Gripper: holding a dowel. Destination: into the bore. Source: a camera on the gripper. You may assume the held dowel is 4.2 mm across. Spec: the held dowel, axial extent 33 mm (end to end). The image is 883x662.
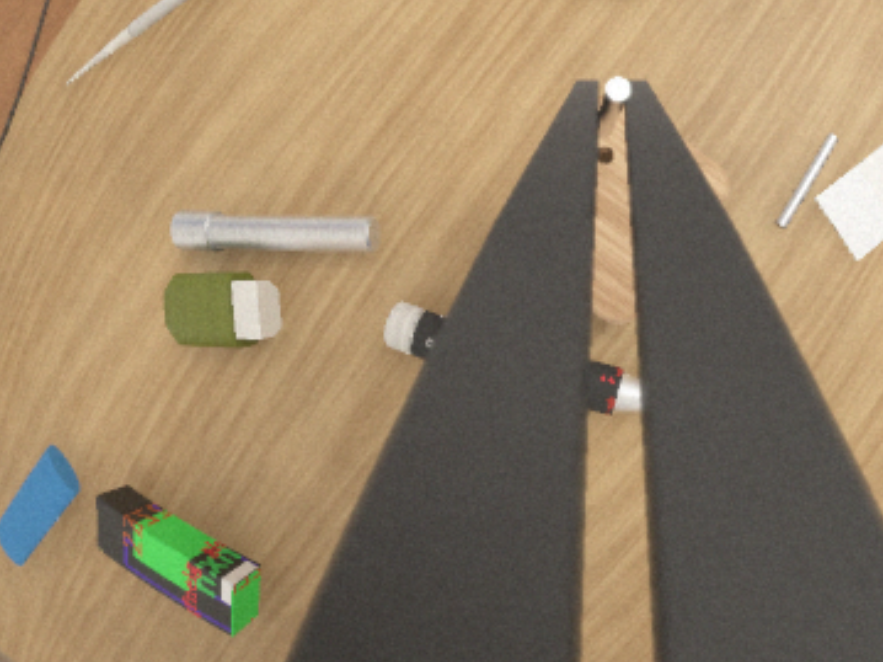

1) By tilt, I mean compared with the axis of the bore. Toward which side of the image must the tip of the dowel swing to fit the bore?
Right
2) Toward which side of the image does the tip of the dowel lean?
Left
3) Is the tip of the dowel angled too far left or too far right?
Too far left
